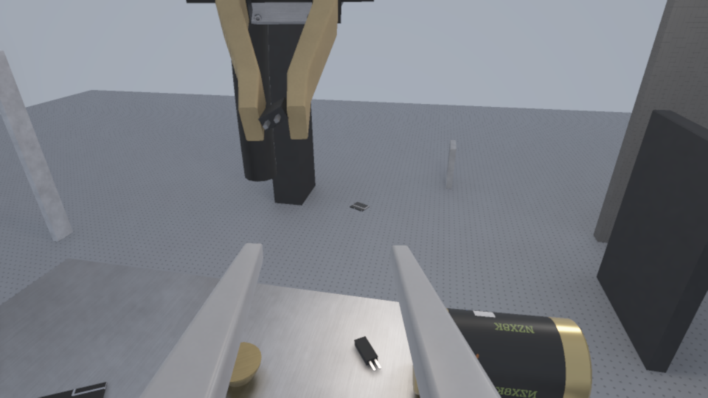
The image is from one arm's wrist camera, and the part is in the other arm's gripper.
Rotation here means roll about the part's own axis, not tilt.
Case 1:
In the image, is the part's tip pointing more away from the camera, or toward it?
Toward

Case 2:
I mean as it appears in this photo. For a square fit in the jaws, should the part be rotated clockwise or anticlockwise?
Clockwise

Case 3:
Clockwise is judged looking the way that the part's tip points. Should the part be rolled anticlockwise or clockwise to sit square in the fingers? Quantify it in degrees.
27.6° anticlockwise

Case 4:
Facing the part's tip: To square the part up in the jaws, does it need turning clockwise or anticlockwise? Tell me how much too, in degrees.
27.6° clockwise
